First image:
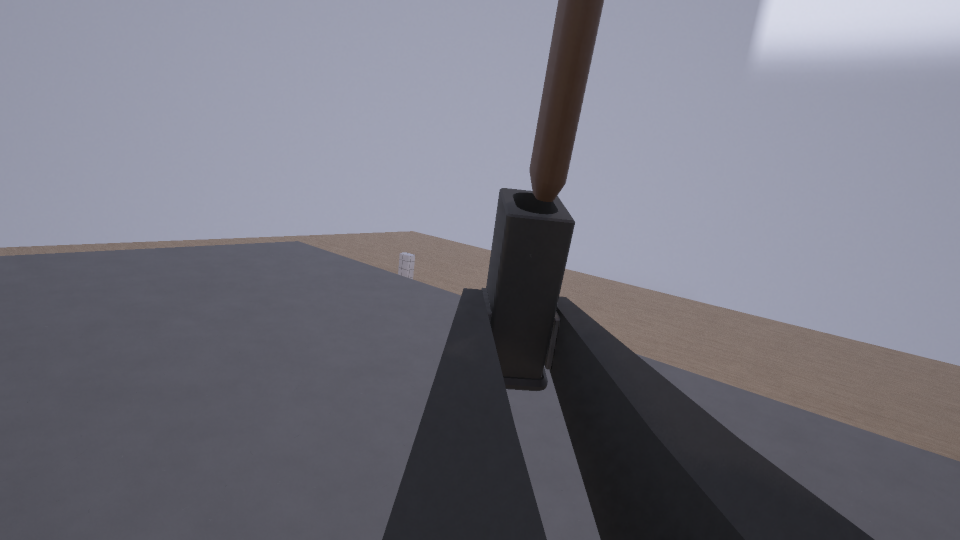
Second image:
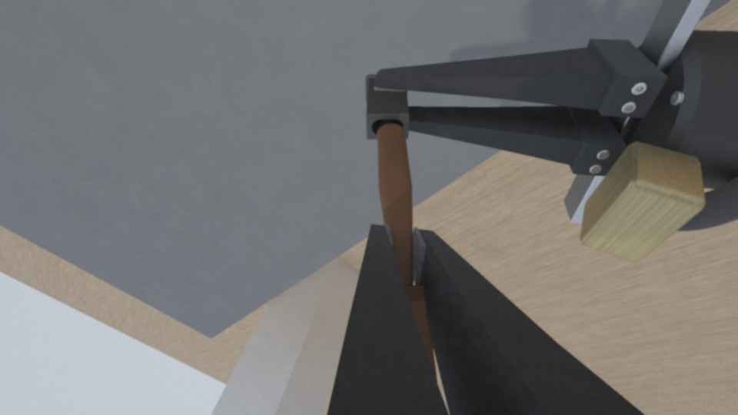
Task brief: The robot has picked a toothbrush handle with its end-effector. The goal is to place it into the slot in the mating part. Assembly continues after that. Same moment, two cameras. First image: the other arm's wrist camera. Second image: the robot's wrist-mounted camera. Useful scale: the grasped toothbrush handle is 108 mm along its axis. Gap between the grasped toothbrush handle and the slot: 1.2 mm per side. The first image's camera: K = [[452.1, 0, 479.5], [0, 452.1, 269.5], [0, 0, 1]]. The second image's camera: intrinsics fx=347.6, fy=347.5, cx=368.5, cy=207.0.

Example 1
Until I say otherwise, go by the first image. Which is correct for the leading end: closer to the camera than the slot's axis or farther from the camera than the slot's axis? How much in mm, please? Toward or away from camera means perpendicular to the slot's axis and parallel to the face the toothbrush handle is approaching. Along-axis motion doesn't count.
Closer, 1 mm
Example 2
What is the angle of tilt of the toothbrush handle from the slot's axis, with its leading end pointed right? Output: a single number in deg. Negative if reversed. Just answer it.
-0.5
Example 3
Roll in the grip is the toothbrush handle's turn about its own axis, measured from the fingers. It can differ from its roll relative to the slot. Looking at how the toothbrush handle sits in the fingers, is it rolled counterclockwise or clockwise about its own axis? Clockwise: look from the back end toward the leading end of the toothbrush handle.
Counterclockwise
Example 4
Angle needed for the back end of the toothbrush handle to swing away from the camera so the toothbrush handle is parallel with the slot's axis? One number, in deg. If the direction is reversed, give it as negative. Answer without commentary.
1.2
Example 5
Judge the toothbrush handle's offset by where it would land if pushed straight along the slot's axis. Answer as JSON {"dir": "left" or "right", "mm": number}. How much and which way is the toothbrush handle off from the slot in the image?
{"dir": "right", "mm": 1}
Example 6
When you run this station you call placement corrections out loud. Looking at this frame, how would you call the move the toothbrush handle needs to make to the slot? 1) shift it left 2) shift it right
1
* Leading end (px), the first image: [543, 196]
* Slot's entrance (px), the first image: [534, 202]
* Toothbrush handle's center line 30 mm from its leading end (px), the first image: [575, 23]
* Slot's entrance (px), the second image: [387, 127]
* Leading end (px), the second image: [390, 127]
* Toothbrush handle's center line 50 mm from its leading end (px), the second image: [396, 206]
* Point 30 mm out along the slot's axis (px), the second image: [388, 169]
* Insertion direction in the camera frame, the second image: [0.02, -0.70, 0.72]
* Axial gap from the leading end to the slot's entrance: 2 mm
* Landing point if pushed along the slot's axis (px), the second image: [390, 125]
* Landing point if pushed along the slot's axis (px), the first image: [541, 205]
